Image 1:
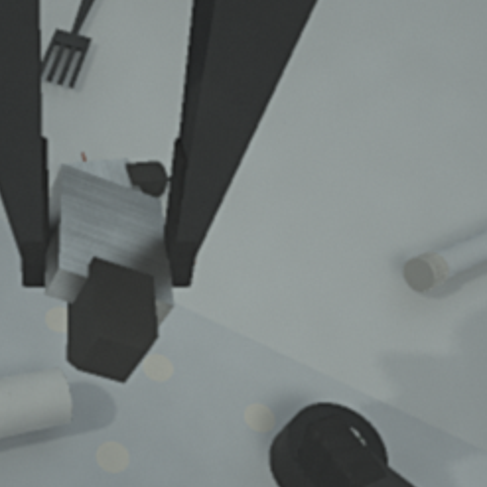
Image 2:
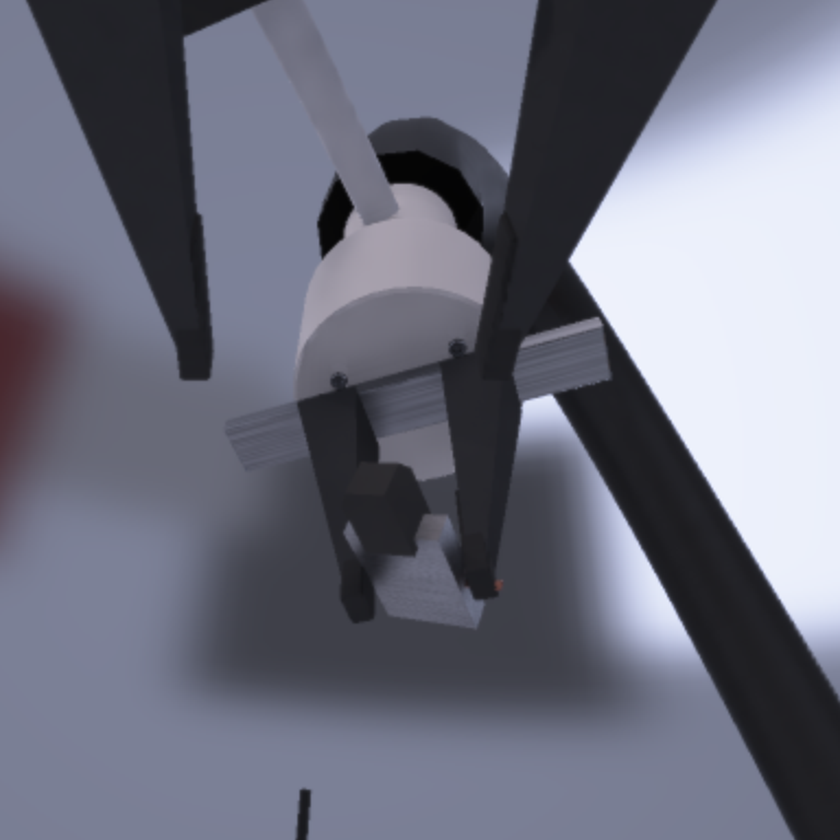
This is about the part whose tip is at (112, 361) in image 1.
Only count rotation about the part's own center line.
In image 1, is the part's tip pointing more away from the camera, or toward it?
Toward
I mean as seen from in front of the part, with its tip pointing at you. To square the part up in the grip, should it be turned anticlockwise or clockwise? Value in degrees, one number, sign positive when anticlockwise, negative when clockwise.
22.3
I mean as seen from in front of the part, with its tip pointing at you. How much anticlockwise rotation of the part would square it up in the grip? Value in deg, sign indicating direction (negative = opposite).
22.3
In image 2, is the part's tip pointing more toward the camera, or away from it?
Toward
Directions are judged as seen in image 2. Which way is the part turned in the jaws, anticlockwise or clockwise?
Clockwise
